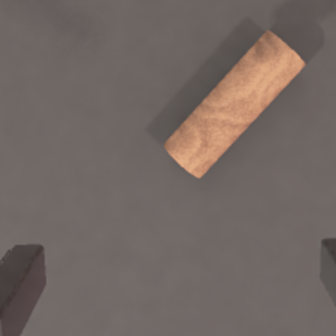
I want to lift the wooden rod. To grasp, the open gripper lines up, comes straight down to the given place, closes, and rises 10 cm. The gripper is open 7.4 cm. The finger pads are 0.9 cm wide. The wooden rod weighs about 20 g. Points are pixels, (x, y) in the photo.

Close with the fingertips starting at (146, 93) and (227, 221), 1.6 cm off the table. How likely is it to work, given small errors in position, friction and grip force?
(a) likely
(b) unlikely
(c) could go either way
c
